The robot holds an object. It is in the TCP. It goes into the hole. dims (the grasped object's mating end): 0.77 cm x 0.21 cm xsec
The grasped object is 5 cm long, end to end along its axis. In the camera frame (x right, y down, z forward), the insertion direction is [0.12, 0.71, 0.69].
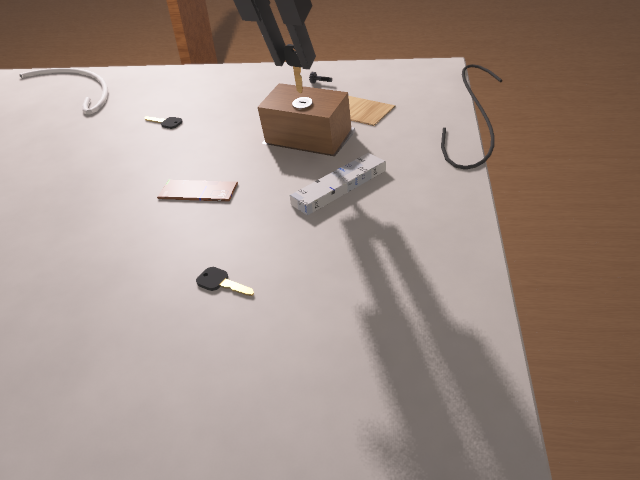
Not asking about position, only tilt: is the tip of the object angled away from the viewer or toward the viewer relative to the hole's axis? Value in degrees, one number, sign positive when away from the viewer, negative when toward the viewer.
0

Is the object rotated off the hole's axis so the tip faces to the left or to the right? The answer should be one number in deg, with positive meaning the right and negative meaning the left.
0

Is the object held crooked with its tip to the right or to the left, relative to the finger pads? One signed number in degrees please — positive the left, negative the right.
0

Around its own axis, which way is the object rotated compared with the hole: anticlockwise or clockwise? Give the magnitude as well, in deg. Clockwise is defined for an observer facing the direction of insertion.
Hard to tell from this view: probably between 36° clockwise and 23° anticlockwise. A closer look or another angle would help.

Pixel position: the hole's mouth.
(302, 102)

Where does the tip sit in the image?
(300, 92)

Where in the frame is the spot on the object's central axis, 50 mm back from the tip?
(293, 45)

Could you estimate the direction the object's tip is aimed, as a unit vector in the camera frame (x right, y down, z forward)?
[0.12, 0.71, 0.69]

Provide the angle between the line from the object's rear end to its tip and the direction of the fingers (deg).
19°

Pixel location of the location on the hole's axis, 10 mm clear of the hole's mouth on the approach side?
(301, 93)

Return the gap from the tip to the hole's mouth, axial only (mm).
11 mm

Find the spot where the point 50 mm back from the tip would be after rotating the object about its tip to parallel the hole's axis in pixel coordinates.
(293, 45)

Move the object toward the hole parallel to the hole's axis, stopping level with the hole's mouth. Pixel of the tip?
(302, 102)

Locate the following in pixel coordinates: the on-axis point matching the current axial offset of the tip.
(300, 92)
